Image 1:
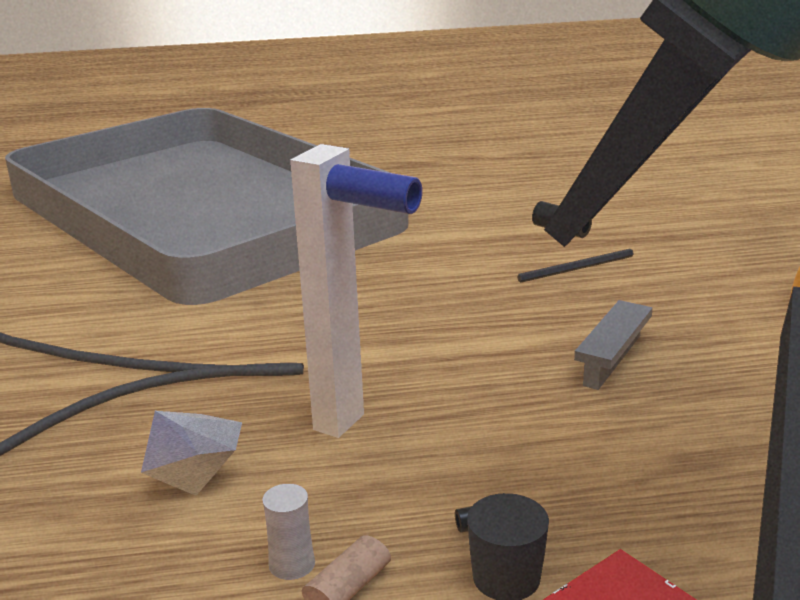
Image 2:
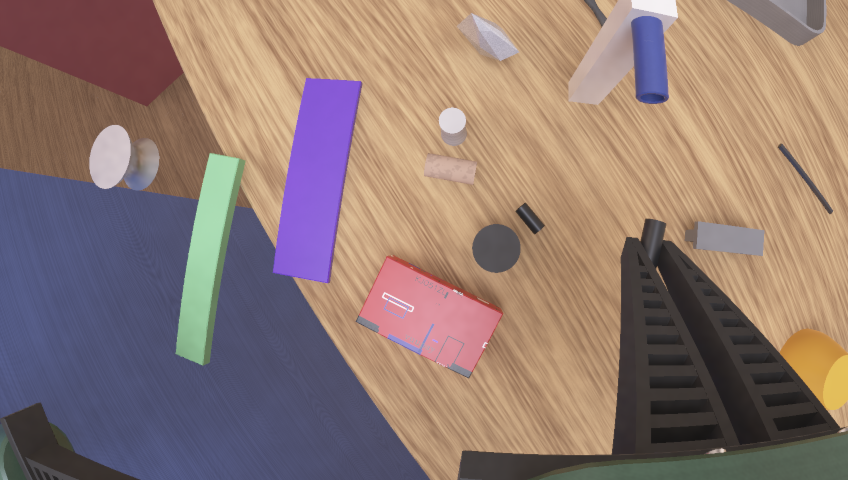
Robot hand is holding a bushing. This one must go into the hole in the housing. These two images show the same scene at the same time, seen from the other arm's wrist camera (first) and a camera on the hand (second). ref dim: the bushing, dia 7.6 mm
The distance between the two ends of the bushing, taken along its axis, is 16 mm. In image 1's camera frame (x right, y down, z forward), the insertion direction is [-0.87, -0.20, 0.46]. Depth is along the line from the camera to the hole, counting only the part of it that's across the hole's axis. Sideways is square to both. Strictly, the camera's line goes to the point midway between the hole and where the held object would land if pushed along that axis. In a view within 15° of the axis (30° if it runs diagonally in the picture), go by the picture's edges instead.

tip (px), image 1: [538, 213]
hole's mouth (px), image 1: [414, 196]
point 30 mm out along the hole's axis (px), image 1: [499, 211]
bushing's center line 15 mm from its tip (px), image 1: [582, 224]
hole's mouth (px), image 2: [652, 98]
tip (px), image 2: [655, 221]
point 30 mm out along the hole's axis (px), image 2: [653, 183]
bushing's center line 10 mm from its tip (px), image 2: [649, 251]
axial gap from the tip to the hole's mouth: 42.7 mm
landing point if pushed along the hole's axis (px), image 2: [656, 97]
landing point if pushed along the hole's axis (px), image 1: [415, 191]

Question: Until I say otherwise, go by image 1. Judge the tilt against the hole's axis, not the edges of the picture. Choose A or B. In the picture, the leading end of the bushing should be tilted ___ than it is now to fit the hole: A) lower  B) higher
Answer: A

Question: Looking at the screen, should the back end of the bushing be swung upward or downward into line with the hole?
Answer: upward

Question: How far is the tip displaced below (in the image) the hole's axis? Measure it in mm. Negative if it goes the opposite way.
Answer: -1.6

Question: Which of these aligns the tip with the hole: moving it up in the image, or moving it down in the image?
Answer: down

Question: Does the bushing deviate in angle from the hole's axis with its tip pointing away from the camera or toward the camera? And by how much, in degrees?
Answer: away, 9 degrees

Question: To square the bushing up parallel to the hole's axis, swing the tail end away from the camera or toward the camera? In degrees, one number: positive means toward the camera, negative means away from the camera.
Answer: -9
